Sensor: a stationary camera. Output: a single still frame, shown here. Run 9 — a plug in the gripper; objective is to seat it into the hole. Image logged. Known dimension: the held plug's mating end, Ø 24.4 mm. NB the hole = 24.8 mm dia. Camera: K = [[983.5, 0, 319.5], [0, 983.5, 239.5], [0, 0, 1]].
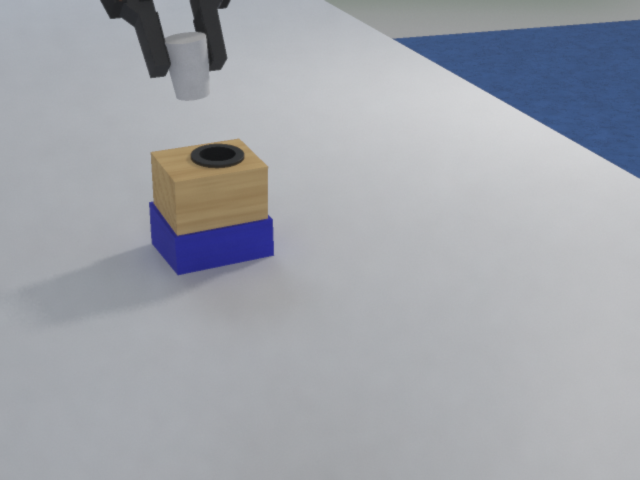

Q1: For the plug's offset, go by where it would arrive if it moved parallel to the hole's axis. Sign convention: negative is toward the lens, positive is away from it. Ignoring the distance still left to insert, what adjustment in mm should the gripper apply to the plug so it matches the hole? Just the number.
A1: 39

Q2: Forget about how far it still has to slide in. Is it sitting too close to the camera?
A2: Yes

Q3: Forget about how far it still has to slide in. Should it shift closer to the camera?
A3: No

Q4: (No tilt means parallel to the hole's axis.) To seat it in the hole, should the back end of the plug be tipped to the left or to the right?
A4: right

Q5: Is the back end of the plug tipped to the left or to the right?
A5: left

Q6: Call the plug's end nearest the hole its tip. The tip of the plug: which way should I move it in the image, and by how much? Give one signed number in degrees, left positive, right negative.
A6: 6°

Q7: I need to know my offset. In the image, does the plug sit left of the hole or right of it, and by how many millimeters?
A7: Left of it, 15 mm

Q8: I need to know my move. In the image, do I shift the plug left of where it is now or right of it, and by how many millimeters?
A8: Right of it, 15 mm

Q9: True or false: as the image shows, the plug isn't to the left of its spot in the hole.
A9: False
